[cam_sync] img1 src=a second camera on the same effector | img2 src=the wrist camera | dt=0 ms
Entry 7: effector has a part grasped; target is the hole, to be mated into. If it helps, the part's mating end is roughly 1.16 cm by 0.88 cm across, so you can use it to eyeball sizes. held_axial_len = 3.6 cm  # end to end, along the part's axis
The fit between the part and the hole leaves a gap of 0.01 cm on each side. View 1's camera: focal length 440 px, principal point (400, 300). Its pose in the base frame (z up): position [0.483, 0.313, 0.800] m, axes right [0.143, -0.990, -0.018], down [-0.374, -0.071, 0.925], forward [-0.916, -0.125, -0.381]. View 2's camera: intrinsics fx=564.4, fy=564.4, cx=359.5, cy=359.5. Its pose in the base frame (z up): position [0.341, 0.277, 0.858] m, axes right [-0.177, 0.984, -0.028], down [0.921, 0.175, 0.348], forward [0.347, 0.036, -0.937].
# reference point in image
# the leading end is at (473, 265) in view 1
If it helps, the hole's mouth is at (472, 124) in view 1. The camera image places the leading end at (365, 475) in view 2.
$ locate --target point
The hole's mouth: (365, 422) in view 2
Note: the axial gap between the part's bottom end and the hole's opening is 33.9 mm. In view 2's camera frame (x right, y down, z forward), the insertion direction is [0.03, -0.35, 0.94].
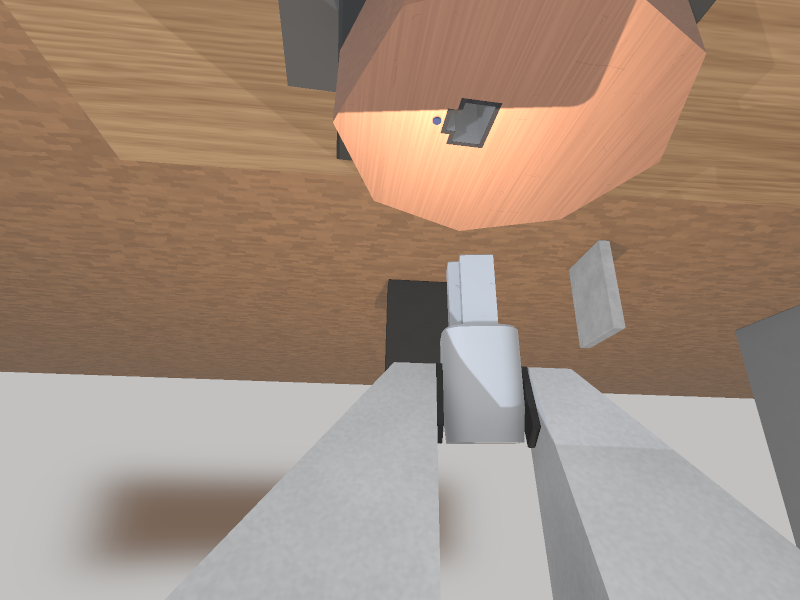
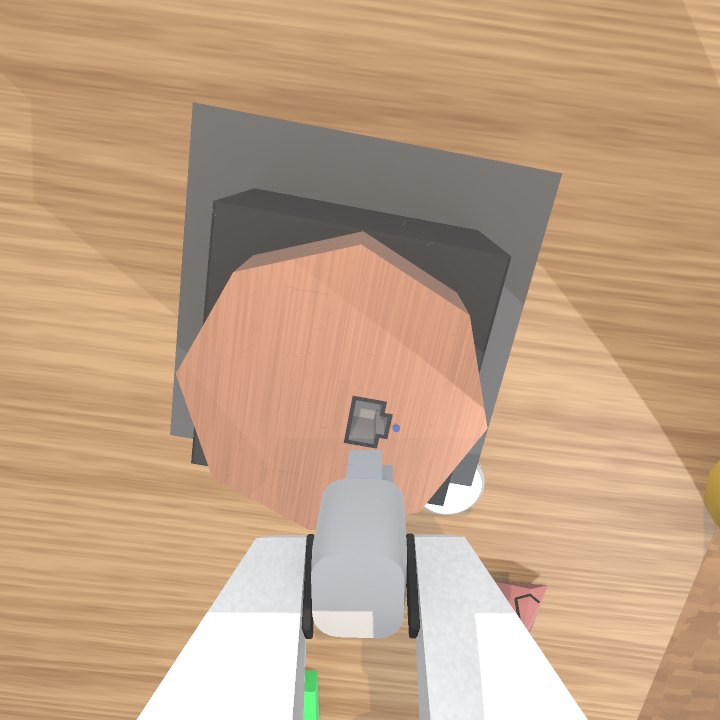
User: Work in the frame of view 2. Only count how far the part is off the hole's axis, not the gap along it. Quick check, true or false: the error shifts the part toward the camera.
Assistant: True
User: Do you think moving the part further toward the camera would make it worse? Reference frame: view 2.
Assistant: Yes
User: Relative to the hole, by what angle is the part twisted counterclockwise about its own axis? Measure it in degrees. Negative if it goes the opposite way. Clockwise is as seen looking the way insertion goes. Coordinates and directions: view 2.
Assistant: 10
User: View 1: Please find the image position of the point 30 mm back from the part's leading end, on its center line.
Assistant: (481, 410)
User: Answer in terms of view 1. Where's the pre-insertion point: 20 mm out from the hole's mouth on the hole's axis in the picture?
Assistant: (476, 196)
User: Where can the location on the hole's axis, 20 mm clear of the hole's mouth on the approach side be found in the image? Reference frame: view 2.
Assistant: (363, 461)
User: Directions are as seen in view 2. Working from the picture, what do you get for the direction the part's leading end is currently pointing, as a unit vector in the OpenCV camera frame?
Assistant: [0.04, -0.30, 0.95]
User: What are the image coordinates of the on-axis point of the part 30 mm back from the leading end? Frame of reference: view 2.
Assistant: (359, 570)
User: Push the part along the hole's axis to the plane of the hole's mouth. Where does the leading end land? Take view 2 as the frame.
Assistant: (368, 405)
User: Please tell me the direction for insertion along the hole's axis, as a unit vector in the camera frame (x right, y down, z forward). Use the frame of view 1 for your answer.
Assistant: [0.02, -0.92, 0.38]
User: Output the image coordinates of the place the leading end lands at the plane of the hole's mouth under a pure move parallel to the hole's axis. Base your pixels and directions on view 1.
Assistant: (466, 140)
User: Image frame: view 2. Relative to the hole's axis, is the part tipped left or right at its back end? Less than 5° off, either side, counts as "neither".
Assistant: neither
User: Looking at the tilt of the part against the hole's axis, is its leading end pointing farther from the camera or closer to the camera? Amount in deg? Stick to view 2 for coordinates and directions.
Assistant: farther, 3°
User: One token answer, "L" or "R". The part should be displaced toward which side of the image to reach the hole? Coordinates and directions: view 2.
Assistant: L
